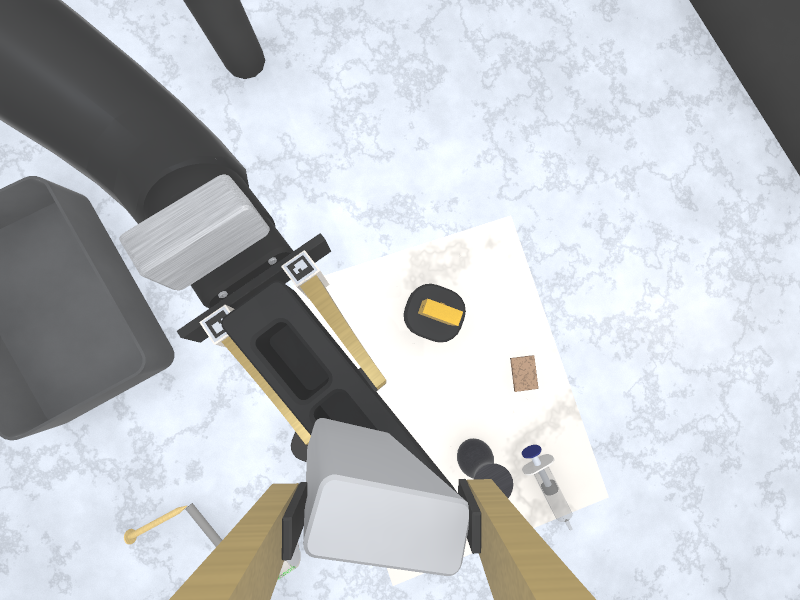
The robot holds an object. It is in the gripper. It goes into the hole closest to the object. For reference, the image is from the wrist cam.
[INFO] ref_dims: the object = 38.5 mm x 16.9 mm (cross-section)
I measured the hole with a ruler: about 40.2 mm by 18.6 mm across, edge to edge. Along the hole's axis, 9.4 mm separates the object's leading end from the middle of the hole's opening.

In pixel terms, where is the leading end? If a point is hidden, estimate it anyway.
[350, 443]
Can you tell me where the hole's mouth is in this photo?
[349, 432]
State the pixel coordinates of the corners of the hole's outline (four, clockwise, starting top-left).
[309, 414], [339, 389], [388, 449], [360, 475]
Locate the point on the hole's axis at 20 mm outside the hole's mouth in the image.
[349, 445]
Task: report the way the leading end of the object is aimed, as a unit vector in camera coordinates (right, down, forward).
[-0.27, 0.18, 0.95]
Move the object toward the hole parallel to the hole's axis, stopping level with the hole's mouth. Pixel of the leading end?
[350, 437]
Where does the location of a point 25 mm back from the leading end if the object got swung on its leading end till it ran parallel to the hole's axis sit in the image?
[350, 463]
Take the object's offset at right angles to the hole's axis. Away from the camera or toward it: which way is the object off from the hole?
away
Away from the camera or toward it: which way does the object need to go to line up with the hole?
toward
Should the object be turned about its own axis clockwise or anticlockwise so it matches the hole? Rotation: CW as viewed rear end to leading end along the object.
clockwise
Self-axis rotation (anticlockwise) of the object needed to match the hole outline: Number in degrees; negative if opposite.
-35
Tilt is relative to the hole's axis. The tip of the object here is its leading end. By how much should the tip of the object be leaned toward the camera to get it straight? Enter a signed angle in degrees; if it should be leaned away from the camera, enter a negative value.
6°
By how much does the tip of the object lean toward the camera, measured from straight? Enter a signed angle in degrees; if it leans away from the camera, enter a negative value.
-6°
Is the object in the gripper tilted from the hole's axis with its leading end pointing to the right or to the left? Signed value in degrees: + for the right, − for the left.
-7
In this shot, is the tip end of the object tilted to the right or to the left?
It's tilted to the left.
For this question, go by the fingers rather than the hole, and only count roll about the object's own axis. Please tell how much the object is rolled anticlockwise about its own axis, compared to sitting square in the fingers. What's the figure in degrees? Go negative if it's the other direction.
-15
